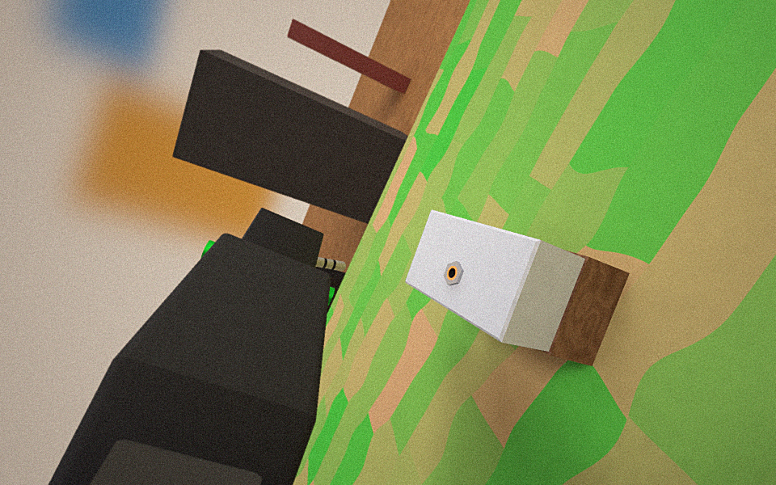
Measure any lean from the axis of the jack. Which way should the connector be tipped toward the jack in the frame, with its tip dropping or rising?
dropping
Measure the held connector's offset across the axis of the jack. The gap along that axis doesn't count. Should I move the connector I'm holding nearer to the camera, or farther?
I should move it nearer.
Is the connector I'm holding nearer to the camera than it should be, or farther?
It's farther than it should be.
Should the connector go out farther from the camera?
No
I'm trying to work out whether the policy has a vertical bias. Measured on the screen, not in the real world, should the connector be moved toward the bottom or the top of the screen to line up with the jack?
Top
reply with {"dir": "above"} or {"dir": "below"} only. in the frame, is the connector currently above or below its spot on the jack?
{"dir": "below"}
